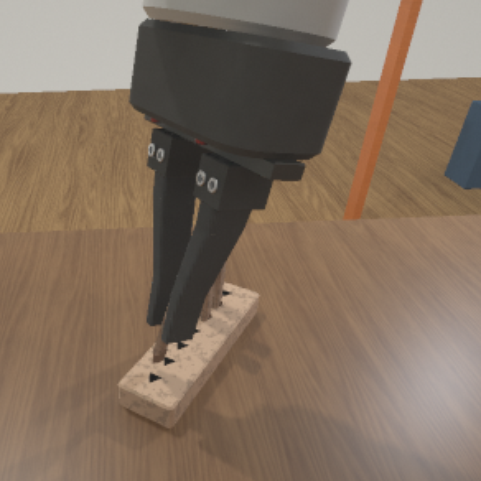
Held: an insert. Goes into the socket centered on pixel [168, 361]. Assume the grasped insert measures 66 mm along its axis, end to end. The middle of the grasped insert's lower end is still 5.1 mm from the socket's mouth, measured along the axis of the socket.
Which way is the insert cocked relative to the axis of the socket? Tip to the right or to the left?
left

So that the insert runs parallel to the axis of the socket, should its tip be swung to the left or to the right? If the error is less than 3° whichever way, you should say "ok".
right

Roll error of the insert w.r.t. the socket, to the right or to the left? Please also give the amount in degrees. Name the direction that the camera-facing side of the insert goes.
Unclear from this view: somewhere between 36° left and 9° right. A closer look or another angle would help.

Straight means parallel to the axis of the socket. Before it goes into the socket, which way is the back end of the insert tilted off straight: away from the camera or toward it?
The back end is tilted 9° toward the camera.

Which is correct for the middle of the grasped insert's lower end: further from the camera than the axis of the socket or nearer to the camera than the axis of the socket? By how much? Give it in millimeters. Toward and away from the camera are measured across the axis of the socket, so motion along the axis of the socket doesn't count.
6.2 mm nearer

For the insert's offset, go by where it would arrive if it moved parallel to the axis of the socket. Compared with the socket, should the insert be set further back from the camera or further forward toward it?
Further back
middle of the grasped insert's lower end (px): [155, 361]
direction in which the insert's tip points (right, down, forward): [-0.20, 0.67, 0.72]
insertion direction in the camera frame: [0.02, 0.79, 0.61]
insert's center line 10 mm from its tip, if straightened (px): [155, 348]
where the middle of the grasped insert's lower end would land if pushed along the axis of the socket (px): [155, 368]
